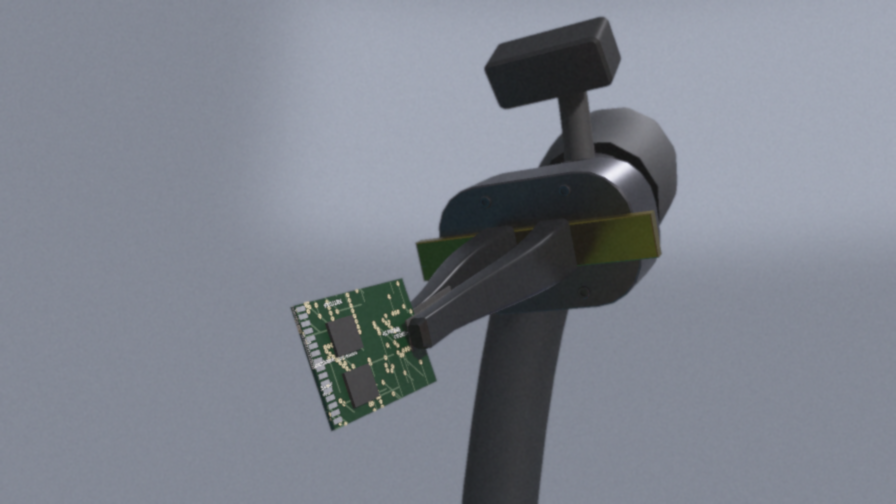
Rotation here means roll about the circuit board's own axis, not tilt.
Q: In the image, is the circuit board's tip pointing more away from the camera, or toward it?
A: toward
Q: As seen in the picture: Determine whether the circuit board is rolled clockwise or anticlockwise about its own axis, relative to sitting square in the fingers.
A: anticlockwise
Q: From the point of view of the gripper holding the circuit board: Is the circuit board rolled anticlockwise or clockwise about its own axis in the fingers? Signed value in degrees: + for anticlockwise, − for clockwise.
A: -12
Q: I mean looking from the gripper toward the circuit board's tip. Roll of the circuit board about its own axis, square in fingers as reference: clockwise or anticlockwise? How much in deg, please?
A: clockwise, 12 degrees
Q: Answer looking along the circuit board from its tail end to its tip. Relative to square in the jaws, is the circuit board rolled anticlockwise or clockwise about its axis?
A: clockwise
